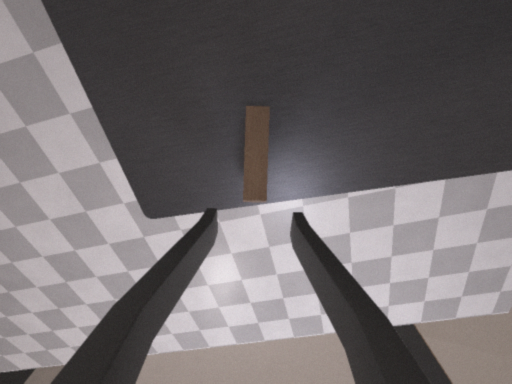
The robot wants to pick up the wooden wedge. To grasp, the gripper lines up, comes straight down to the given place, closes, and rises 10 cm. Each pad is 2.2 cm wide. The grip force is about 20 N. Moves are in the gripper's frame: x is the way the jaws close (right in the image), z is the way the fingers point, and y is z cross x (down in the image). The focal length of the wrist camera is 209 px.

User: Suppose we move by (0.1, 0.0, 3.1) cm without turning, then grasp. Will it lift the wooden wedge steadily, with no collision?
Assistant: No.
